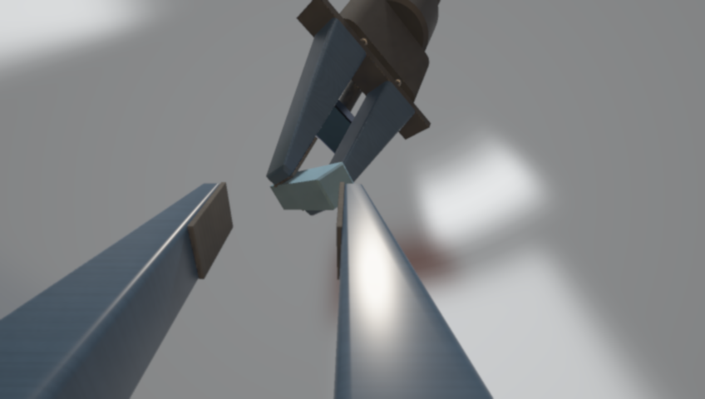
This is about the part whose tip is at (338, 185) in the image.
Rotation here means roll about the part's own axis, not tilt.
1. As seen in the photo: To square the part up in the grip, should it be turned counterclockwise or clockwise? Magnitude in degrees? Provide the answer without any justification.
19° counterclockwise

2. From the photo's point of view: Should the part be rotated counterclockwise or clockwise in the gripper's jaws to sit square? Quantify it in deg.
19° counterclockwise

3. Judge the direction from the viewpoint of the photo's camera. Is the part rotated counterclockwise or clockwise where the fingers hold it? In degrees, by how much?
19° clockwise

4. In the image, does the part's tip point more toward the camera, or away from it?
toward

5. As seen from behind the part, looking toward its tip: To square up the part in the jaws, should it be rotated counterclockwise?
no
